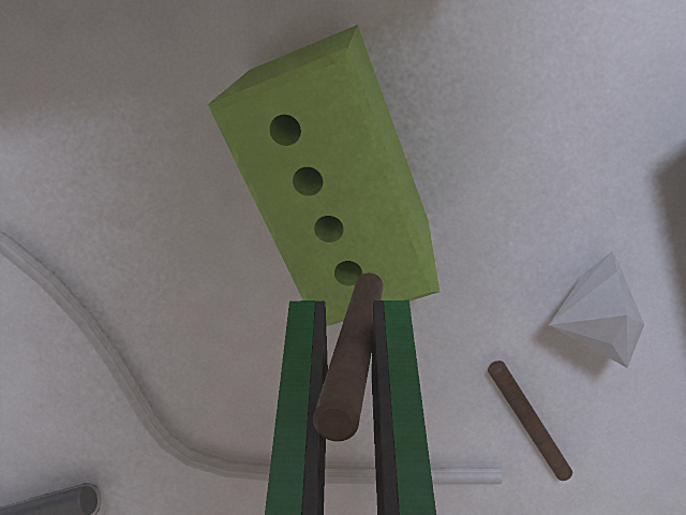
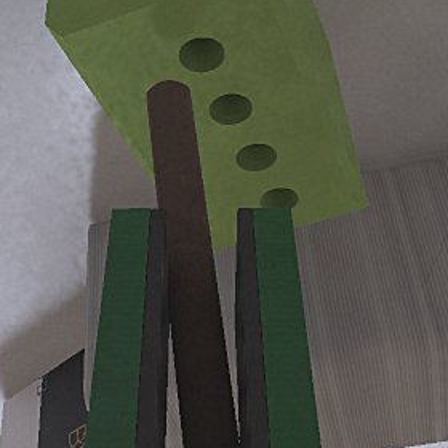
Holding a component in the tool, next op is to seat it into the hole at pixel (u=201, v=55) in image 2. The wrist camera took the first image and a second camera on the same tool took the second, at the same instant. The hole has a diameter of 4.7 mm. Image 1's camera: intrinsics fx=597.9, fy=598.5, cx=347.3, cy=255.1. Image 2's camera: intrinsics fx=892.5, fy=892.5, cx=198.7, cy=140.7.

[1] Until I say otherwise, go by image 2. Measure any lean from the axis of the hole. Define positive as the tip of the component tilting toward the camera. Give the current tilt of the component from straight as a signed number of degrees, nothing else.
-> 10.6

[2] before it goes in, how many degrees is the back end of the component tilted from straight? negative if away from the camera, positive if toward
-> -10.6°

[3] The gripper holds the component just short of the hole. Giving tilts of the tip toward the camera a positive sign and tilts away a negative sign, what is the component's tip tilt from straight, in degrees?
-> +10.6°

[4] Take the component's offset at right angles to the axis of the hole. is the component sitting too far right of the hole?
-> no

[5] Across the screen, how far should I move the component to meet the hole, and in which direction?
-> 3.6 mm to the right

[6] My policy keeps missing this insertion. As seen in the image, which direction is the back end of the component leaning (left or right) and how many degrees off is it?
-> Right, 2.9 degrees
